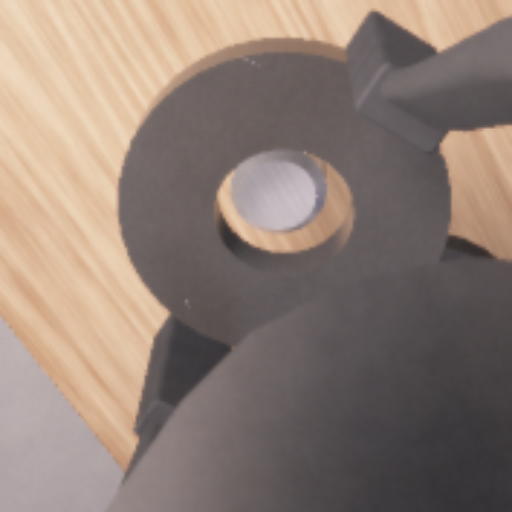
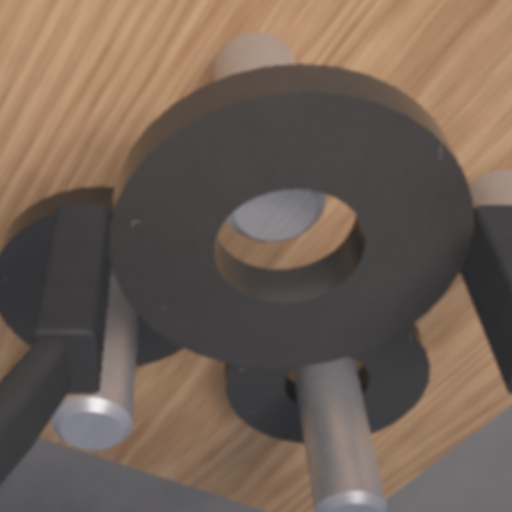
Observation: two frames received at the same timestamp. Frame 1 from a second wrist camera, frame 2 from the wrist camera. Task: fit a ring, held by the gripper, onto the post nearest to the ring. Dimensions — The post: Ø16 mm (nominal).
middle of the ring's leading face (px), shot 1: [284, 193]
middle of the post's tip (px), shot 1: [278, 195]
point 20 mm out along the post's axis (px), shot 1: [276, 254]
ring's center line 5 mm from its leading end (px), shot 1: [284, 207]
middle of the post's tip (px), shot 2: [275, 210]
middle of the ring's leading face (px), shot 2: [283, 216]
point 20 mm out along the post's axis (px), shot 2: [289, 303]
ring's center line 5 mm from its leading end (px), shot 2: [287, 237]
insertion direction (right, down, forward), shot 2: [0.00, -0.63, 0.78]
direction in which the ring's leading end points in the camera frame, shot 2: [0.00, -0.63, 0.78]
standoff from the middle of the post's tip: 0.9 mm
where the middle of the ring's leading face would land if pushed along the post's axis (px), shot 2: [283, 212]
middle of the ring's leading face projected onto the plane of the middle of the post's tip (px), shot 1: [284, 191]
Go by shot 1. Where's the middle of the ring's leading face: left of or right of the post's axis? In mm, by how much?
right, 1.1 mm
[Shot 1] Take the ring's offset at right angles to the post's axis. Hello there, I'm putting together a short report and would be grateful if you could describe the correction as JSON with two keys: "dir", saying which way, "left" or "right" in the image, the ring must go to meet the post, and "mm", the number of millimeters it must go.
{"dir": "left", "mm": 1.1}
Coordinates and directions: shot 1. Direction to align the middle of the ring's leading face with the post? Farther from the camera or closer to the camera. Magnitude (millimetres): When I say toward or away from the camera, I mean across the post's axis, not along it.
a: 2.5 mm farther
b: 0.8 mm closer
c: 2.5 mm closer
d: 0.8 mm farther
d
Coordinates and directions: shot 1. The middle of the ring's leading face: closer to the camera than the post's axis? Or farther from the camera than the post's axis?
closer
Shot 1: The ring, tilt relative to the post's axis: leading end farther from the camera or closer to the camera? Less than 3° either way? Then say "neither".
neither
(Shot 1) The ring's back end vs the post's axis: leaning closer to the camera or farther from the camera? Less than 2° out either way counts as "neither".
neither
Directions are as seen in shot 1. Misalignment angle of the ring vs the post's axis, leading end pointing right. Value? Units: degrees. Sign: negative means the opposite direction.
0.0
